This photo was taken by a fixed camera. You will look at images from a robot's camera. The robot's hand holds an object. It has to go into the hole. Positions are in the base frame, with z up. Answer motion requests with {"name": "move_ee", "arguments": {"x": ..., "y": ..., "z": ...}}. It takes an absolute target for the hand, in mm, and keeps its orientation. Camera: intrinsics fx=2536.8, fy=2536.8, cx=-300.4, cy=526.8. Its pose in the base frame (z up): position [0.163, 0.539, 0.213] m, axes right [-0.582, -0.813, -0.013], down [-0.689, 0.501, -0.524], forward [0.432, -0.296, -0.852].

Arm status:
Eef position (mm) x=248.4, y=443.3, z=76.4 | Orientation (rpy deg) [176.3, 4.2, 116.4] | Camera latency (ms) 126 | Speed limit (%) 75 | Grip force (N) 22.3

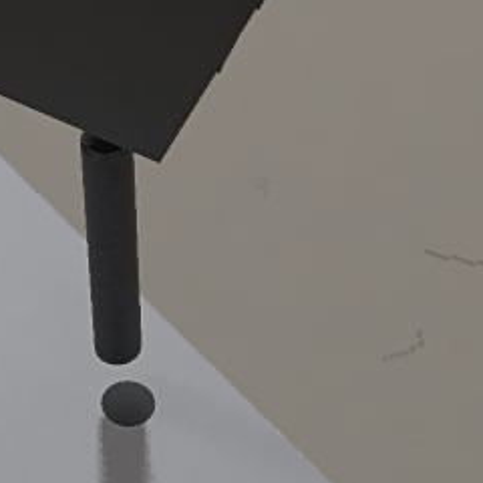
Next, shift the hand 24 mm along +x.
{"name": "move_ee", "arguments": {"x": 272.4, "y": 443.3, "z": 76.4}}
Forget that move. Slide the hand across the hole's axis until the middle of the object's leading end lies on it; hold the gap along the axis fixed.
{"name": "move_ee", "arguments": {"x": 245.7, "y": 444.1, "z": 76.3}}
